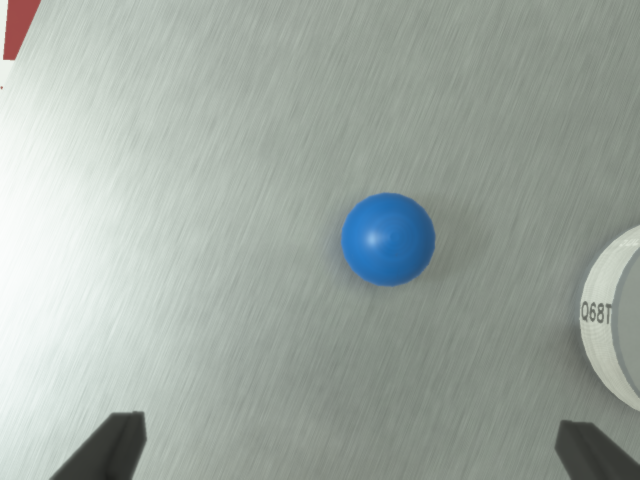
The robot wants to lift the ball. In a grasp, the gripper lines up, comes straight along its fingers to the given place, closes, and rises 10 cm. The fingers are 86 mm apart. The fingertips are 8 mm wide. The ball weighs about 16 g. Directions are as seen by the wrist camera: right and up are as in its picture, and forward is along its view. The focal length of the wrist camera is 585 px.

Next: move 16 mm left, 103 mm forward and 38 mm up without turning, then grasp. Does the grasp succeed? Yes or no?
No

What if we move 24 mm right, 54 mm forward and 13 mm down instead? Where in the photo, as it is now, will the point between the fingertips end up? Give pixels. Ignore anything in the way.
(422, 415)

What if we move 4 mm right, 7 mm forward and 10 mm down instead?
(367, 465)
